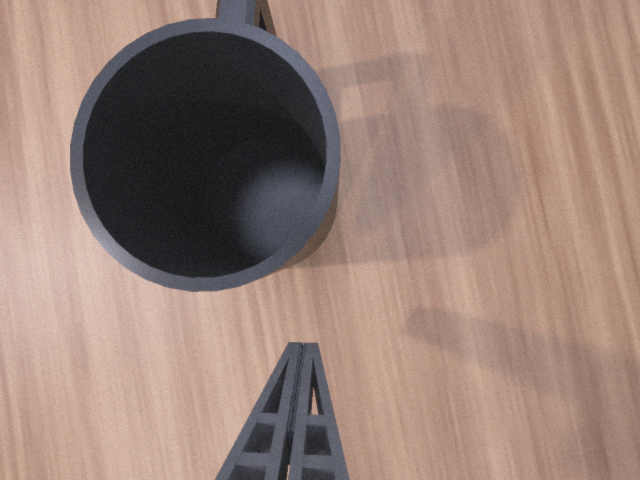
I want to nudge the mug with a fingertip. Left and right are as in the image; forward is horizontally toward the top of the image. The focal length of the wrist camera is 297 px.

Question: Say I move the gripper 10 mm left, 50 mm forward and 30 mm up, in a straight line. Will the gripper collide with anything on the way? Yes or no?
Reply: Yes

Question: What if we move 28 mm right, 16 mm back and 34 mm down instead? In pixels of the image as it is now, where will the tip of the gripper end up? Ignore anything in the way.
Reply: (372, 365)

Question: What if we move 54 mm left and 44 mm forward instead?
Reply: (155, 230)

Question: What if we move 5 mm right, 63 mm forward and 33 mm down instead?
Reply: (322, 193)
